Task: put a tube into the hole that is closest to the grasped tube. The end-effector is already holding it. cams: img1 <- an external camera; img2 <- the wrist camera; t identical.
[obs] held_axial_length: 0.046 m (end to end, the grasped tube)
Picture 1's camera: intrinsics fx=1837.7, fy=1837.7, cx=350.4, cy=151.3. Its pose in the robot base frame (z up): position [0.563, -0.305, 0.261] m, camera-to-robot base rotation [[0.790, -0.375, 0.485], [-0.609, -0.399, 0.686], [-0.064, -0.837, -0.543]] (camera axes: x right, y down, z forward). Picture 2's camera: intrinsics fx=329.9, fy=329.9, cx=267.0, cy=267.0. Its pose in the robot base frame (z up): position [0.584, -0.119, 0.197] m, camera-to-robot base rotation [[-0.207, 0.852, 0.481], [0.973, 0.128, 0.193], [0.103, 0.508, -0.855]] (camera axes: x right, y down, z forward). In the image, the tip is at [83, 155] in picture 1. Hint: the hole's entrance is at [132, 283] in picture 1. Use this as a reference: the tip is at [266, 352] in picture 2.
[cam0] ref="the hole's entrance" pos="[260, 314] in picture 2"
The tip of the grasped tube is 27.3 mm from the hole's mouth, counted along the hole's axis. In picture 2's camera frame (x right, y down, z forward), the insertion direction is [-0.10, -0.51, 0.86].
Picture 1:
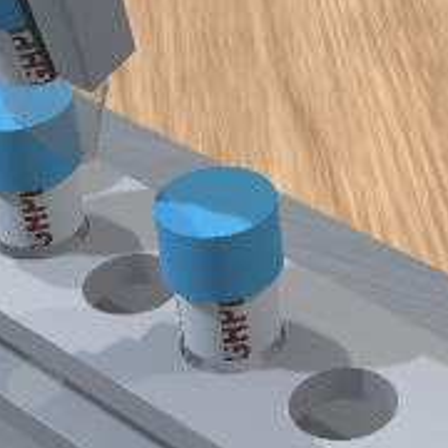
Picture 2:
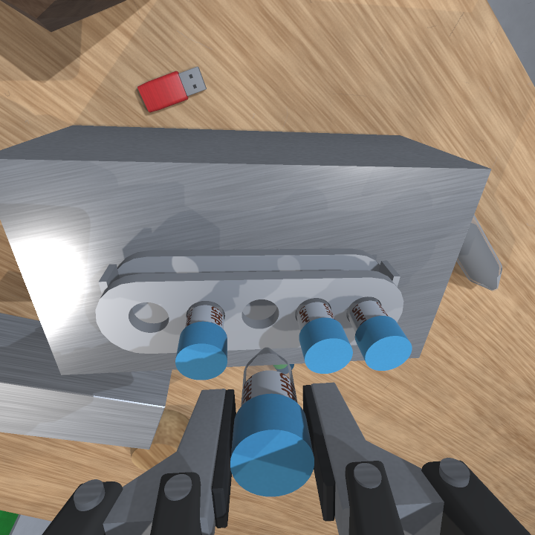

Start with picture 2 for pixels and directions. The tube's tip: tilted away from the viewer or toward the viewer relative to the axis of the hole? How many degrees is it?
15.0° away
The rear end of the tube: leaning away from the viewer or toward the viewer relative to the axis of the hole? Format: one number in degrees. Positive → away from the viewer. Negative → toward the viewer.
-15.0
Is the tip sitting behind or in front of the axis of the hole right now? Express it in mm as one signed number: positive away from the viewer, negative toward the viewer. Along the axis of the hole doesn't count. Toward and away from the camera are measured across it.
-5.4
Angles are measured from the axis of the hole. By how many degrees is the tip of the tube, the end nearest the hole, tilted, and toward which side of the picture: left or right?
2.6° to the right
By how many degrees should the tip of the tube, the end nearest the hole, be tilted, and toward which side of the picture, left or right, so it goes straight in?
2.6° to the left
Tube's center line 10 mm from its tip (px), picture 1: [64, 108]
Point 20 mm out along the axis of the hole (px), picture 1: [115, 179]
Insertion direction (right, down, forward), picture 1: [0.06, 0.84, 0.54]
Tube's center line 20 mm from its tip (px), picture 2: [268, 388]
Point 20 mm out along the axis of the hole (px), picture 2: [265, 348]
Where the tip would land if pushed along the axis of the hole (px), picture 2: [260, 304]
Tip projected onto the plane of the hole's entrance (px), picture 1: [108, 301]
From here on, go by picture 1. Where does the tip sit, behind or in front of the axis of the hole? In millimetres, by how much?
3.4 mm in front
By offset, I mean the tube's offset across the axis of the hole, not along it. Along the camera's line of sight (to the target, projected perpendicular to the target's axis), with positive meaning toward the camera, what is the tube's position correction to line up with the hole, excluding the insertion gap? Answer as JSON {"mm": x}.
{"mm": -3.4}
